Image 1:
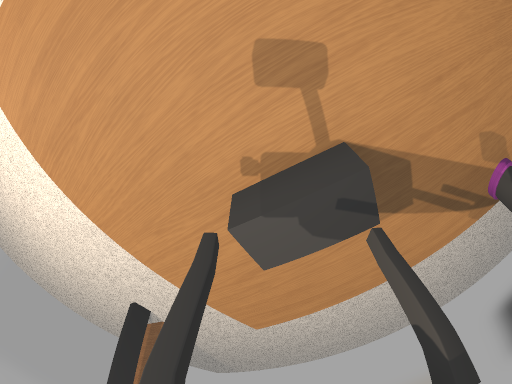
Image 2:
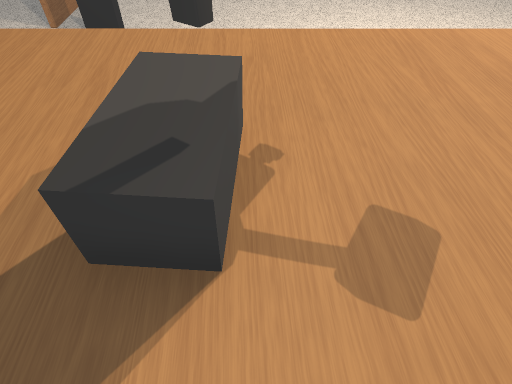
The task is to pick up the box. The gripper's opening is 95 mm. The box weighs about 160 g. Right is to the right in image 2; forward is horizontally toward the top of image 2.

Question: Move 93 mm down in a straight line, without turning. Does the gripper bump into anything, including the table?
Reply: Yes.
